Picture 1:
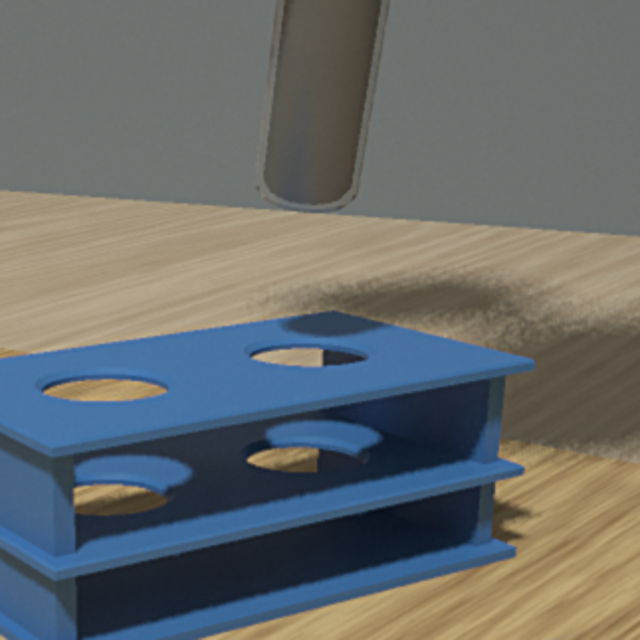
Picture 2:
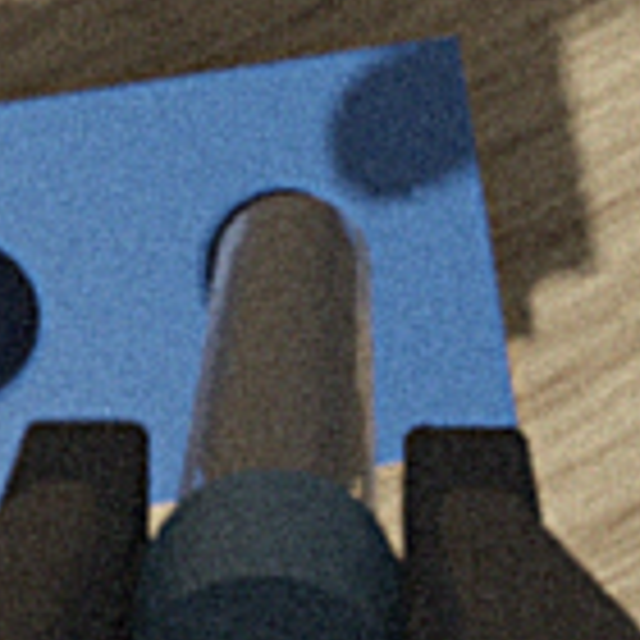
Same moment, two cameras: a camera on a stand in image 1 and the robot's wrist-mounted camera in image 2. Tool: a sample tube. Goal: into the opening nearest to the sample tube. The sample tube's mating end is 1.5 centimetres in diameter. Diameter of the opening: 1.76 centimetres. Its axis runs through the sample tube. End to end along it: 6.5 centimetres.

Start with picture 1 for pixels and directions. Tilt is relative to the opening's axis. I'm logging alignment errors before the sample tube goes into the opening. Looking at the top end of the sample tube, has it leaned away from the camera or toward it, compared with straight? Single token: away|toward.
toward

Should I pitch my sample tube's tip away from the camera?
No.

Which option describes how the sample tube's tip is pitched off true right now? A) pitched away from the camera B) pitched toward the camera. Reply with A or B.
A

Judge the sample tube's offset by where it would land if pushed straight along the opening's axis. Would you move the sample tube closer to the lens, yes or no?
Yes

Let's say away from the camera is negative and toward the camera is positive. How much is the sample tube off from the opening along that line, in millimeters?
-2.6 mm

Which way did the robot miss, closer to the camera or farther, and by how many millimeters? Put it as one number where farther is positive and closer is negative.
+2.6 mm

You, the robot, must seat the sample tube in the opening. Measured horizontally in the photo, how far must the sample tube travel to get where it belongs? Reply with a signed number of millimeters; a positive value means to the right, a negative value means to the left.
+1.5 mm

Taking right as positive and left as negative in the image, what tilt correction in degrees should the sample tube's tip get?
5°

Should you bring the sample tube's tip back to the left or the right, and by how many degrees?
The right, 5°

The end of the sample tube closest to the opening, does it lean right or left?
It leans left.
